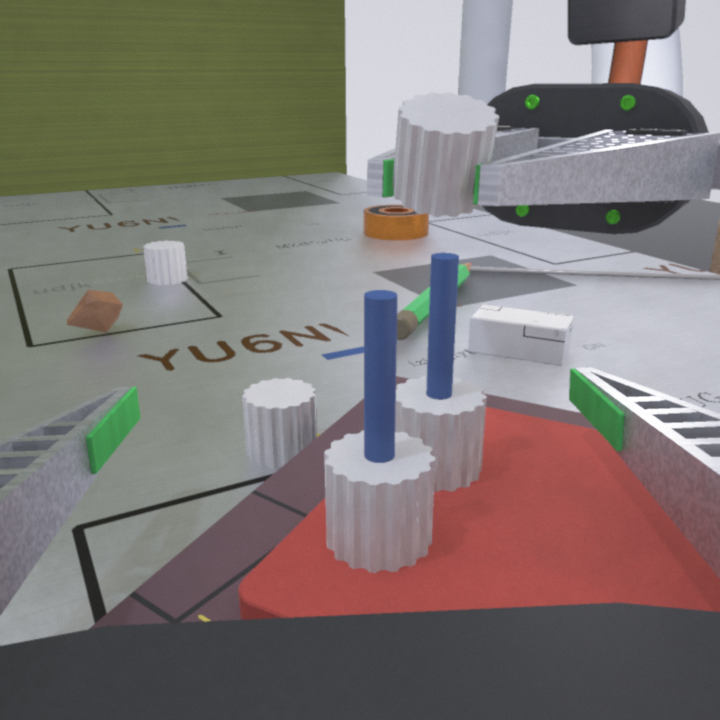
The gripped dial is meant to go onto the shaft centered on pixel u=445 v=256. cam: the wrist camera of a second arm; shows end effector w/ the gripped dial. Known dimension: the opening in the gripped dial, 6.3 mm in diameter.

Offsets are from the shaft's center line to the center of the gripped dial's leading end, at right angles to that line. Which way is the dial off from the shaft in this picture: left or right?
left
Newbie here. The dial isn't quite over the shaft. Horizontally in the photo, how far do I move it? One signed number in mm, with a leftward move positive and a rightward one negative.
-2 mm
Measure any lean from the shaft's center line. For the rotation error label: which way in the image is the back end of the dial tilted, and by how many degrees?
Right, 5°
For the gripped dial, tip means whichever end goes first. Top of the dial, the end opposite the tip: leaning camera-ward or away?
Camera-ward
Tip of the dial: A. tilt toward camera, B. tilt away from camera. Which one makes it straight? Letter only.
A
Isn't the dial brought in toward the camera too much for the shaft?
No
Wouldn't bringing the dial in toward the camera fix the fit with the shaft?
Yes
